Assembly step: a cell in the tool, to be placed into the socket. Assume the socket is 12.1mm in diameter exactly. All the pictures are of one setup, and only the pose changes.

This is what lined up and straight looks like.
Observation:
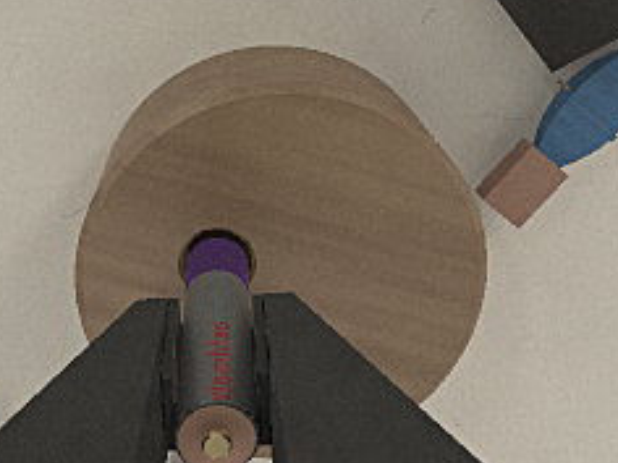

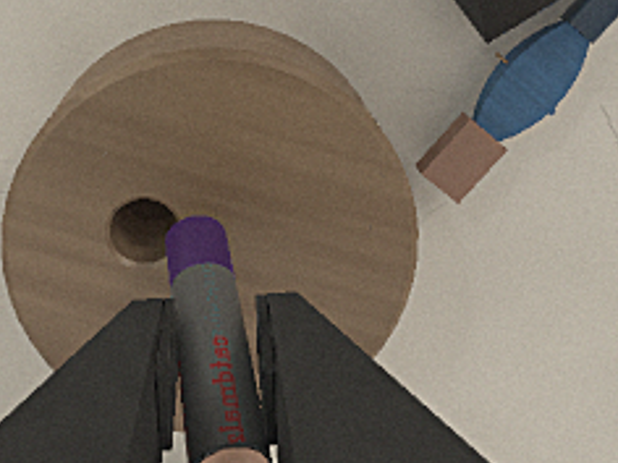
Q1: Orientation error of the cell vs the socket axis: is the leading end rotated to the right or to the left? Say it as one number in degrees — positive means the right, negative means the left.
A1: -9
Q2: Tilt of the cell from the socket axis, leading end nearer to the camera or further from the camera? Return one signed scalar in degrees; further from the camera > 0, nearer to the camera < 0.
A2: -14
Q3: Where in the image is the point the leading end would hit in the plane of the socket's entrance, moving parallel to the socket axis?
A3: (196, 234)
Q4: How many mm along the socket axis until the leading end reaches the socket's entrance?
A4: 1.5 mm
